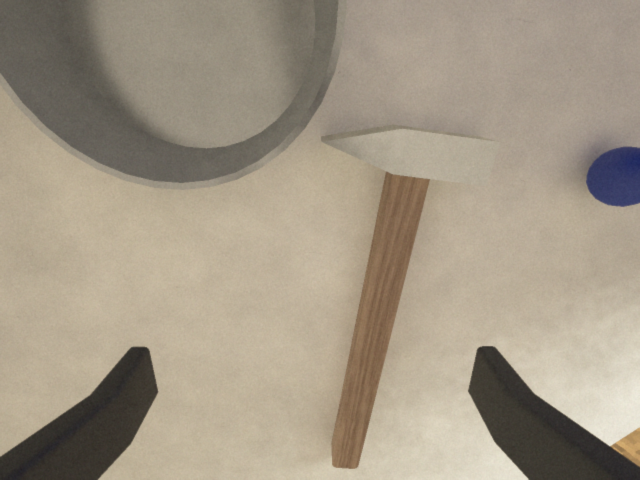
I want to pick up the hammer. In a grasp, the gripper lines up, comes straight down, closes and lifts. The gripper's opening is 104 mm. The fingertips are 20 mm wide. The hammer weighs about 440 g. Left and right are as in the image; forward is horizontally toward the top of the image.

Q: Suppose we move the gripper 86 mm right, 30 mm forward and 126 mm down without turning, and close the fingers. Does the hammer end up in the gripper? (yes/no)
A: yes
